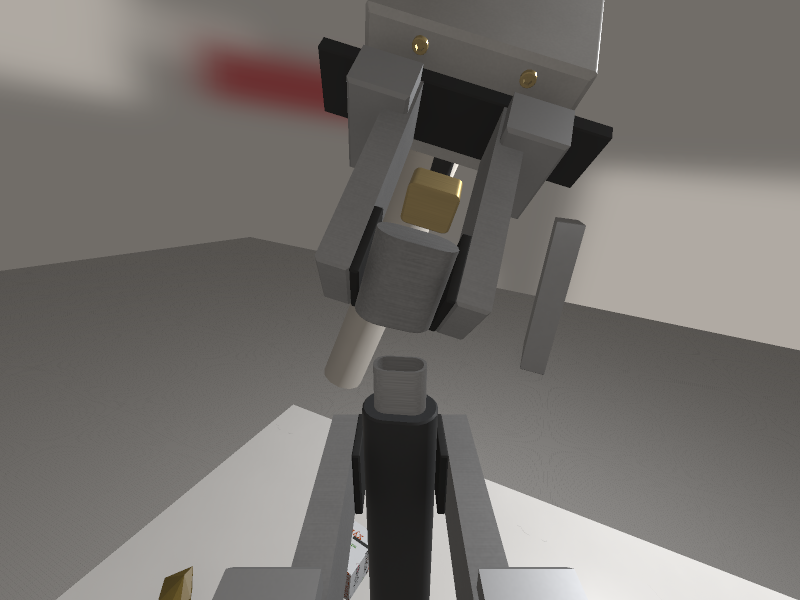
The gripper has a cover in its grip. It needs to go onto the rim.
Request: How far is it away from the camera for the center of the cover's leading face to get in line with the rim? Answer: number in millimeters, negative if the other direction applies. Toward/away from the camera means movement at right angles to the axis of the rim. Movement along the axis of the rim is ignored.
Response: 2.9
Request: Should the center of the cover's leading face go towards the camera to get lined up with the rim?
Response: No
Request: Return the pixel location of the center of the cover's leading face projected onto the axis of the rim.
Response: (400,311)
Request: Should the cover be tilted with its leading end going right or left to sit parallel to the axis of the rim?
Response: Right
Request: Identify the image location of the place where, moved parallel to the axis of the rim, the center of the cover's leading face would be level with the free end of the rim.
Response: (392,368)
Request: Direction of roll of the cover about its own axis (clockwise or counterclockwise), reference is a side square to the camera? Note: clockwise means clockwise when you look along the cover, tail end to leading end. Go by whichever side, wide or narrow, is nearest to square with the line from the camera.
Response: Counterclockwise
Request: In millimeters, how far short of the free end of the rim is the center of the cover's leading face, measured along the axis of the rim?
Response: 16.6 mm
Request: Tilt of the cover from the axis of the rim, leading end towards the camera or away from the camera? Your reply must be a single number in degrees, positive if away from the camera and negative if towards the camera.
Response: 6
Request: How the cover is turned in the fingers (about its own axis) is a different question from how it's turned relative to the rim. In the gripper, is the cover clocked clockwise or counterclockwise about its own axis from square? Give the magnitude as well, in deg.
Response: Counterclockwise, 12°
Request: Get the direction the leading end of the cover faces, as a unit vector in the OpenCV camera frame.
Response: [-0.29, 0.87, 0.41]
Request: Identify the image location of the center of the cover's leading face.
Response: (392,315)
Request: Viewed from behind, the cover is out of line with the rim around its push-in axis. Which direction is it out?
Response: Counterclockwise
